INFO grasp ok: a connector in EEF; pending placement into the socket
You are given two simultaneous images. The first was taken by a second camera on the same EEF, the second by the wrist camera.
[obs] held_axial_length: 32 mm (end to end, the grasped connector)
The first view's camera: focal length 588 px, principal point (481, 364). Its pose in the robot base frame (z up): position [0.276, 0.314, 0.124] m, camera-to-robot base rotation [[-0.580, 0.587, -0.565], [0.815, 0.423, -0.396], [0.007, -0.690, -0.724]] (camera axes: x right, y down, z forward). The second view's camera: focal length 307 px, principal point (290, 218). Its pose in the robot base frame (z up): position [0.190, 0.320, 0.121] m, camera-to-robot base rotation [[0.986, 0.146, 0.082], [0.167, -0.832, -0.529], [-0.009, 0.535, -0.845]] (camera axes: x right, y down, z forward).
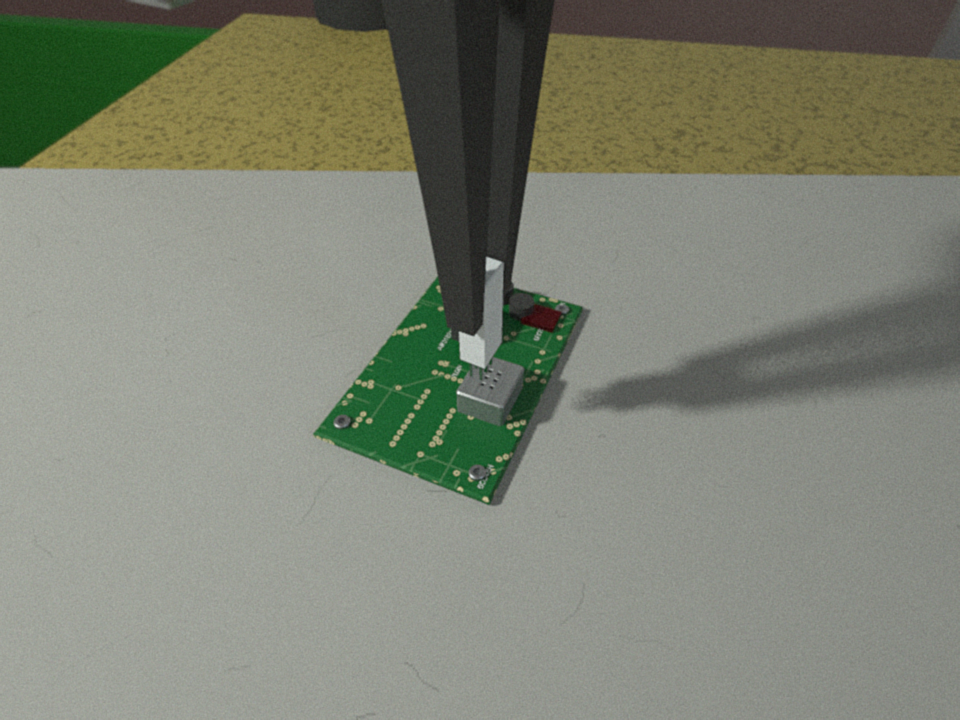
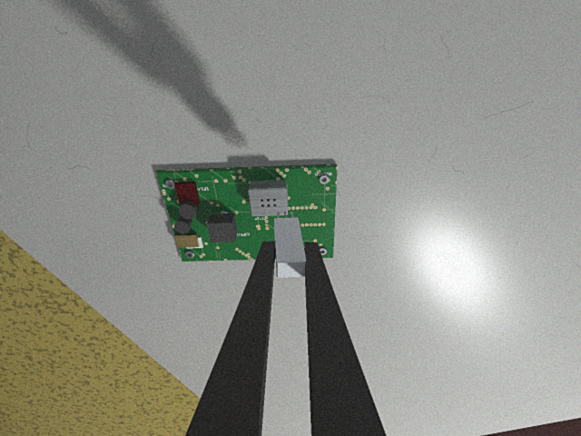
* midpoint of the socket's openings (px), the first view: (490, 378)
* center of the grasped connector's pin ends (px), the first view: (481, 369)
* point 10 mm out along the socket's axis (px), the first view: (491, 351)
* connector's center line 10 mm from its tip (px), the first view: (481, 342)
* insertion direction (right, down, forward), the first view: [-0.01, 0.69, 0.72]
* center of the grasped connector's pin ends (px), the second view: (284, 215)
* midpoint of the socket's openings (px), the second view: (268, 202)
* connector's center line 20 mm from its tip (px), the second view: (288, 246)
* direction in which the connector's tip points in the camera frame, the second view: [-0.08, -0.51, 0.85]
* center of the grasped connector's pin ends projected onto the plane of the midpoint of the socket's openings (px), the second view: (285, 201)
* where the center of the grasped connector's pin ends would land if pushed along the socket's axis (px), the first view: (481, 398)

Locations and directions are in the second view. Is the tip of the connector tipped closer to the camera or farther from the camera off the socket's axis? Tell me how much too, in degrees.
2° farther

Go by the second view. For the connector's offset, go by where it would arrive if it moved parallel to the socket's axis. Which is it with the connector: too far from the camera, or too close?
Too close to the camera, 1.4 mm.

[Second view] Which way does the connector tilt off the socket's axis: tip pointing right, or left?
left

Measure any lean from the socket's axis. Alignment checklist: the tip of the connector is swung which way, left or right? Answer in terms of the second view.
left
